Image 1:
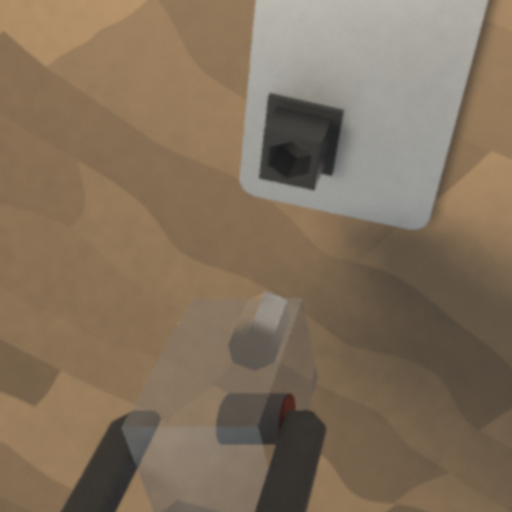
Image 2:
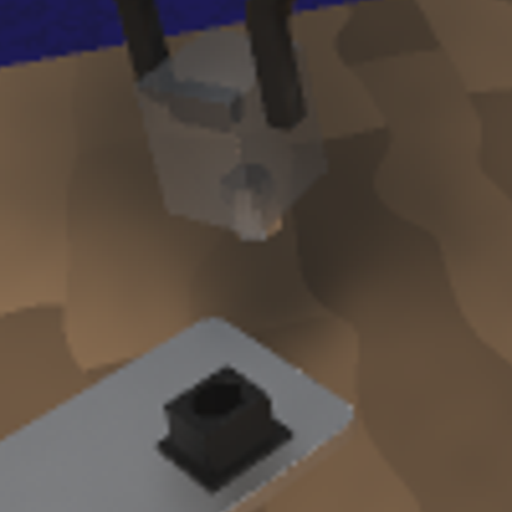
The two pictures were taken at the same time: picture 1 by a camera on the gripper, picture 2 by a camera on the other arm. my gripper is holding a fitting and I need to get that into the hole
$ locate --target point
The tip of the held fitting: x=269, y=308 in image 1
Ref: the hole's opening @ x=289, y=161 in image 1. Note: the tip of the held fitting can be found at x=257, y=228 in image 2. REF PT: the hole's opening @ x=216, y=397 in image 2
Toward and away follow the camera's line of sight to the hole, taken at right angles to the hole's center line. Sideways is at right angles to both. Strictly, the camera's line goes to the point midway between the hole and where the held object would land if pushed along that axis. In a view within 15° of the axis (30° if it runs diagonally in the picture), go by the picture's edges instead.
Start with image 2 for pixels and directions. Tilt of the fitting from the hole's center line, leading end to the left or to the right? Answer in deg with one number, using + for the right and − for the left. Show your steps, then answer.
Leading end at x=257, y=228
30 mm back along its center line: x=221, y=73
If it were straight, that would be at x=230, y=70
The difference has a component of 9.2 px to the left
At about 6.42 px/mm, that's 9.2 / 6.42 = 1.4 mm
Its tail end leans asin(1.4 / 30) = 3° that way, so its leading end points to the right
So: +3
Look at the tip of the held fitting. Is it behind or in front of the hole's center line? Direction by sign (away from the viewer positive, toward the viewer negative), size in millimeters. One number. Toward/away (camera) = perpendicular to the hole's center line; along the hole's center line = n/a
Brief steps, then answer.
Image 2: leading end at x=257, y=228, hole at x=216, y=397
Image 1: leading end at x=269, y=308, hole at x=289, y=161
Let g be the gap along the axis, d the offset away from image 2's camera, and s the offset to the right in image 2
s ≈ 11.6 mm
In image 2 it looks 25.0 mm out along the axis: 0.78 g + 0.63 d - 0.02 s = 25.0
In image 1 it looks 8.4 mm across the axis (right is positive): 0.96 d - 0.28 s = 8.4
Solving: g = 22.5 mm, d = 12.1 mm
So: +12.1
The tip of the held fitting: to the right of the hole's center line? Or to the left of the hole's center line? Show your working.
Leading end at x=257, y=228, hole at x=216, y=397
Gap along the axis ≈ 22.7 mm
Pushed straight in, it lands at x=275, y=337
Its miss has a component of 69.7 px to the right
Scale that way ≈ 6.02 px/mm
Offset = 69.7 / 6.02 = 11.6 mm
So: right
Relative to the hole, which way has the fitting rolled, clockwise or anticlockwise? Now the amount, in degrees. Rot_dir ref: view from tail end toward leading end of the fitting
15° anticlockwise
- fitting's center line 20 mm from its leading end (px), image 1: x=232, y=401
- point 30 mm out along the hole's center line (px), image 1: x=236, y=269
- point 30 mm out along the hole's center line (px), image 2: x=186, y=247
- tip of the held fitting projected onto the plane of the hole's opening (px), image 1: x=302, y=225
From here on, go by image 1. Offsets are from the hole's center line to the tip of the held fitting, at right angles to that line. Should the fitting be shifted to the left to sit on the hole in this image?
Yes
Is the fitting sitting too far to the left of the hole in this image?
No
